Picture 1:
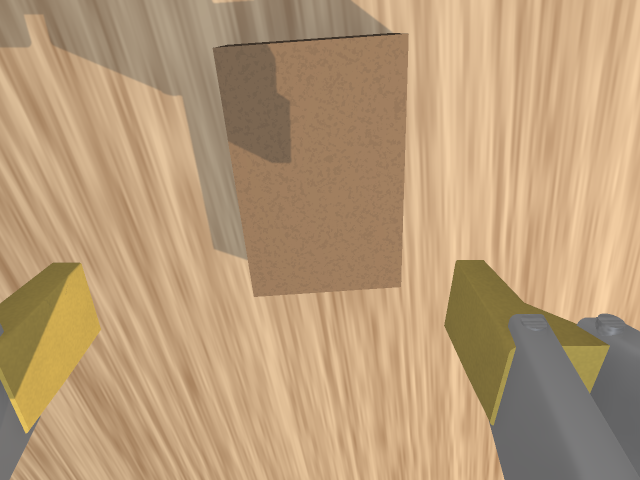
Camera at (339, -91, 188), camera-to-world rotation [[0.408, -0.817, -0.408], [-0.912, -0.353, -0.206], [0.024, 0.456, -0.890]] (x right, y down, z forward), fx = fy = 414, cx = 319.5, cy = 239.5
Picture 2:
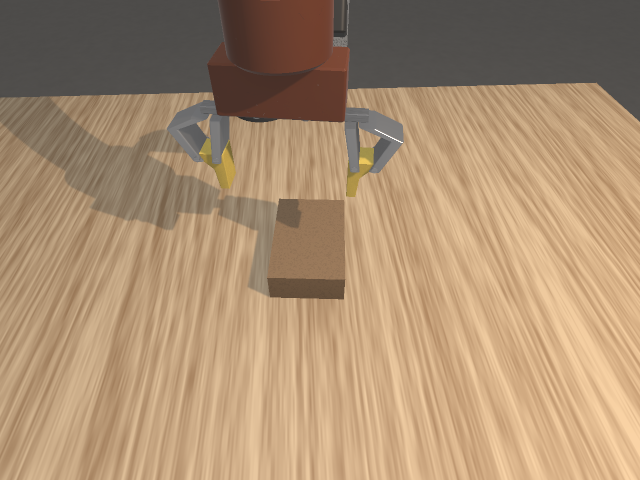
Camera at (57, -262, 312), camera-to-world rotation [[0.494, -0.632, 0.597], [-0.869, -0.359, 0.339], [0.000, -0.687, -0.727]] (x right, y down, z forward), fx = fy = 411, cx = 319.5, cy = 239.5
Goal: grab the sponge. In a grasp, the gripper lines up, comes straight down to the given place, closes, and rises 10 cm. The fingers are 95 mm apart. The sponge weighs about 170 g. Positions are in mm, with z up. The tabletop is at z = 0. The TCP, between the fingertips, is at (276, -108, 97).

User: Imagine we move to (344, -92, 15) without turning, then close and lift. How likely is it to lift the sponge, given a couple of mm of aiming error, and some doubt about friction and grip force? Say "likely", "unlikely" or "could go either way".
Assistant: could go either way
